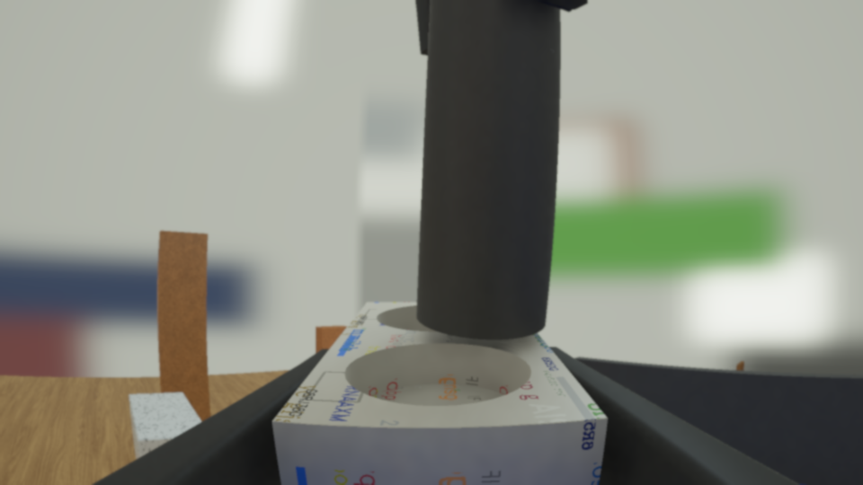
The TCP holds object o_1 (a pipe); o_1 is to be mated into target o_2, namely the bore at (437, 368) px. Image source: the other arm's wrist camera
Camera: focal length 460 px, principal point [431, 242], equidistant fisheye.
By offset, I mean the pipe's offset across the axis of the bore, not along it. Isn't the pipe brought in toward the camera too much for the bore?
No
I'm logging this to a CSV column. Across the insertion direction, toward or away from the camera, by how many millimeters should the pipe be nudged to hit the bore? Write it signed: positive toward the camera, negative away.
32
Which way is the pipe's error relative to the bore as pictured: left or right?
Right
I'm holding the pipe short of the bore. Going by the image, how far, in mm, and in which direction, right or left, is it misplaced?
12 mm, right
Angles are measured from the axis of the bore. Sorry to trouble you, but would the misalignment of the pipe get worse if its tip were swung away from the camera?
Yes
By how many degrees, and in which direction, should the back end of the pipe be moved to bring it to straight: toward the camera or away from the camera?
4°, away from the camera
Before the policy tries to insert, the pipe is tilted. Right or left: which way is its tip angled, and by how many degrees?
Left, 3 degrees
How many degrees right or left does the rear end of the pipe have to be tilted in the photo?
3° left.
